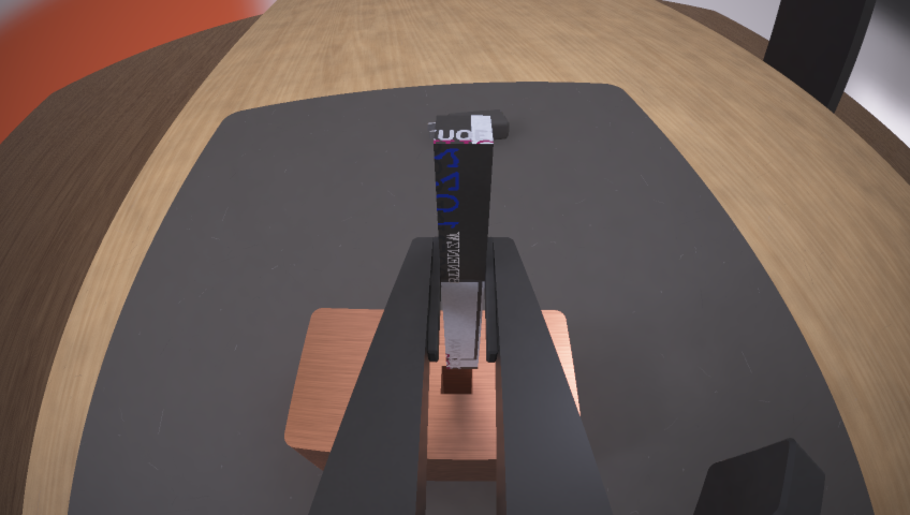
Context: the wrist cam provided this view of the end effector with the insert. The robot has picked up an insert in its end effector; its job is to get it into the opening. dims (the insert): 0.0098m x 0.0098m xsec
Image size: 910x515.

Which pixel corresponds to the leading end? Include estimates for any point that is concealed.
(462, 355)
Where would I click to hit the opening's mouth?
(456, 379)
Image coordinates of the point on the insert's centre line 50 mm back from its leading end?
(463, 248)
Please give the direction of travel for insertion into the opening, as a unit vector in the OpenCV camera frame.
[0.01, 0.67, 0.74]
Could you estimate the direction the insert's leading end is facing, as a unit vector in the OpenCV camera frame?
[0.01, 0.67, 0.75]
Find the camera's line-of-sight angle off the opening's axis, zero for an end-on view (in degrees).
24.6 degrees
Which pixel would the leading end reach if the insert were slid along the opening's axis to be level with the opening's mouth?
(462, 377)
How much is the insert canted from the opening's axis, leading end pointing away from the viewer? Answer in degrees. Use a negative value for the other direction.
0.1
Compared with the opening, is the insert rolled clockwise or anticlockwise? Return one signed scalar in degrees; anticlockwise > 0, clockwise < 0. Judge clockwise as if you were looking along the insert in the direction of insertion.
0.0
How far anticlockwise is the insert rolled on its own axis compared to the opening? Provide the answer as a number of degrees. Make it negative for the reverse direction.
0.0
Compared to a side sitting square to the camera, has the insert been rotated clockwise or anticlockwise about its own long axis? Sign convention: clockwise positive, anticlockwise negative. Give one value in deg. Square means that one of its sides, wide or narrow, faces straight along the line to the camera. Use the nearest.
-0.1
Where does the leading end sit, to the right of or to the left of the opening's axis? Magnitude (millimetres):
right, 1.9 mm
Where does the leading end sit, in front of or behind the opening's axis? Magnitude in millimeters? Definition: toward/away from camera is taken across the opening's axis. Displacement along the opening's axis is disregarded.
behind, 0.9 mm
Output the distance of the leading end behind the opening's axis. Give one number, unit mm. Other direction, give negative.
0.9
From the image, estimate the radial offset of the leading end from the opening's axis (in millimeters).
2.1 mm
